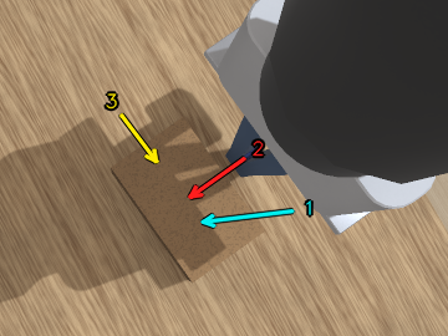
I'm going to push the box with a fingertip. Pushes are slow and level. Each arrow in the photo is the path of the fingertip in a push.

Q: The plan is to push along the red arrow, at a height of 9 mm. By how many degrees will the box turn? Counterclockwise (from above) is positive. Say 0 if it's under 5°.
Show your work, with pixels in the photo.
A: The push goes from [244, 158] to [190, 196].
In the photo, it goes mostly left.
The center of mass is at [185, 200].
The push's line passes through the center of mass.
Pushing left, through the center of mass, slides it with almost no turn.
Answer: 0
